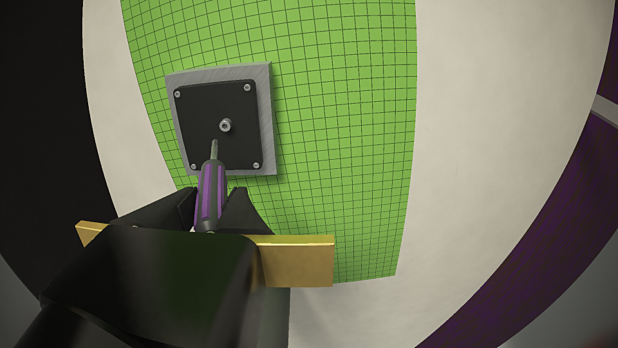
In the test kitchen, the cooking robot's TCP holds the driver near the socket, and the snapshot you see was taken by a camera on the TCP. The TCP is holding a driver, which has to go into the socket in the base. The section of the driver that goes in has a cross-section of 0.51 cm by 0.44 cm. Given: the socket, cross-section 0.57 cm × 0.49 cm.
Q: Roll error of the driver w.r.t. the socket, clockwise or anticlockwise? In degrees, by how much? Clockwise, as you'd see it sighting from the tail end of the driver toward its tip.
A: Hard to tell from this view: somewhere between 15° clockwise and 30° anticlockwise. I'd look again from closer, or from another side.
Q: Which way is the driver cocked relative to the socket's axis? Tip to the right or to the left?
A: left
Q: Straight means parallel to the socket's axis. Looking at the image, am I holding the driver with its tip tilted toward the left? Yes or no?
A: Yes
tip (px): (215, 141)
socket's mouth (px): (224, 126)
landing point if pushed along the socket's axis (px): (225, 128)
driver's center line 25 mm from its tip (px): (214, 156)
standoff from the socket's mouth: 28.1 mm
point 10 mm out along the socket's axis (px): (221, 130)
